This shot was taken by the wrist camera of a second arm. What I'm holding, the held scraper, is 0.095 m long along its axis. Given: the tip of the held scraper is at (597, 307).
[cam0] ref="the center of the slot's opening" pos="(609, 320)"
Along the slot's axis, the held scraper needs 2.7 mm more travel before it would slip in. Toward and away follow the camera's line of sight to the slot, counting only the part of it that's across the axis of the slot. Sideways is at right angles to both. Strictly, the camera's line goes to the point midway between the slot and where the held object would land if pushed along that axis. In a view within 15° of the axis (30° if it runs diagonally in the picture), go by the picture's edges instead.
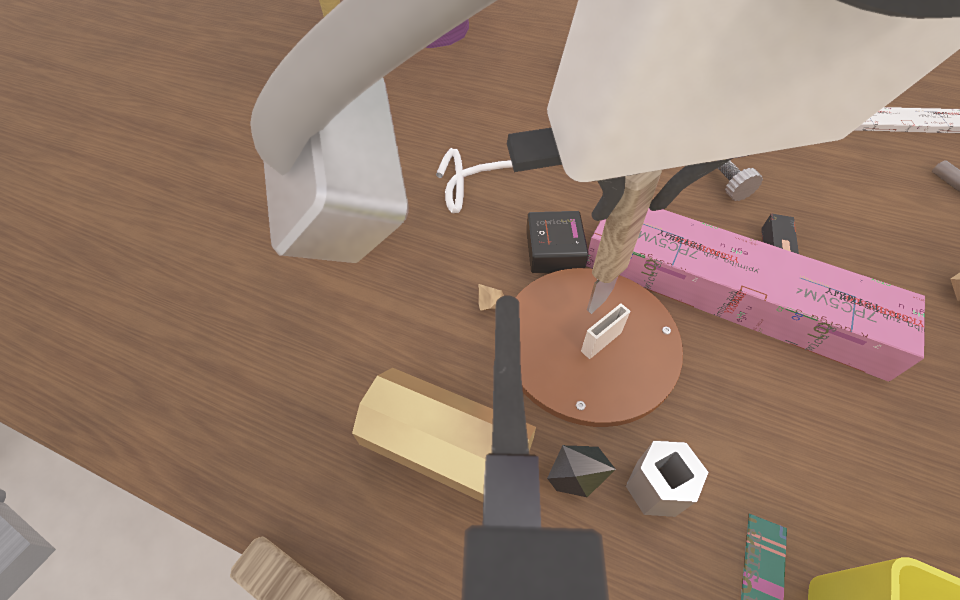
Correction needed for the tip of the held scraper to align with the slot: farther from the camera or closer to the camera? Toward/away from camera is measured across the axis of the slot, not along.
Closer

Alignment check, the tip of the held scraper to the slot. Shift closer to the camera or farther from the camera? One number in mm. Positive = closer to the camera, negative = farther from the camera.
4.4

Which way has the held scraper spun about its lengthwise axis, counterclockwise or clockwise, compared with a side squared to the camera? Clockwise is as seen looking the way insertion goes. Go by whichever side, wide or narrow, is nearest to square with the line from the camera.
Clockwise

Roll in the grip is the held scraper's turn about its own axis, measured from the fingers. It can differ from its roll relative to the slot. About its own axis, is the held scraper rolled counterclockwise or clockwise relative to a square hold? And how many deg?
Counterclockwise, 31.5°
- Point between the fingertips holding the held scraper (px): (627, 211)
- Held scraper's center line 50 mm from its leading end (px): (616, 247)
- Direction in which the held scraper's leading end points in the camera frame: [0.01, 0.59, 0.81]
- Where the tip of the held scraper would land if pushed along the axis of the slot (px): (596, 310)
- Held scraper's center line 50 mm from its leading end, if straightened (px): (616, 247)
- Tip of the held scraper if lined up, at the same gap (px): (610, 318)
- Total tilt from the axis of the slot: 0.0°
